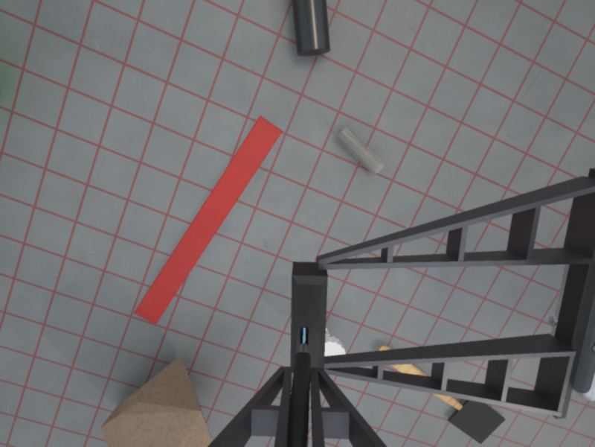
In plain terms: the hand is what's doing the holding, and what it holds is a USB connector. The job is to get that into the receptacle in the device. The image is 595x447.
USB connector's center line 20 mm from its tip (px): (301, 391)
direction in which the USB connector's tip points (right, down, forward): [0.06, -0.25, 0.97]
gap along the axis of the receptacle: 7.8 mm
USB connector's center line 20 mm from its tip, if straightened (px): (303, 391)
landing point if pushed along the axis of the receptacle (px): (303, 340)

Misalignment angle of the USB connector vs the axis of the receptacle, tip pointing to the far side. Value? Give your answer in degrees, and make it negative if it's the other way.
0

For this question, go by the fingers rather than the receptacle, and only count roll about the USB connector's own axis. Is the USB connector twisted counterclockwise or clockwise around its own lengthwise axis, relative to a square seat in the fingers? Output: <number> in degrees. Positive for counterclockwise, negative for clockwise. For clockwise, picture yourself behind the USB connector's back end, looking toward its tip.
0

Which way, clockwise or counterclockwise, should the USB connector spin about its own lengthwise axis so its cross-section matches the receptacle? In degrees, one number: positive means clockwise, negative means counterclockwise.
0

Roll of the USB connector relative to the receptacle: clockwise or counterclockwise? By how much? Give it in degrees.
0°

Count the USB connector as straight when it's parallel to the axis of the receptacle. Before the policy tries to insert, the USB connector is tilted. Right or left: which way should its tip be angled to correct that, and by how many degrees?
Left, 2 degrees

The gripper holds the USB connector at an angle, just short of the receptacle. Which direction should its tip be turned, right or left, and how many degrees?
Left, 2 degrees

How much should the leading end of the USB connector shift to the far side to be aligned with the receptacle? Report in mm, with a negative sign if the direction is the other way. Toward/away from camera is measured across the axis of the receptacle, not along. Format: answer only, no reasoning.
-1.7

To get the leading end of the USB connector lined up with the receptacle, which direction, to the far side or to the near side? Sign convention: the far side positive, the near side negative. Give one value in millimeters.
-1.7
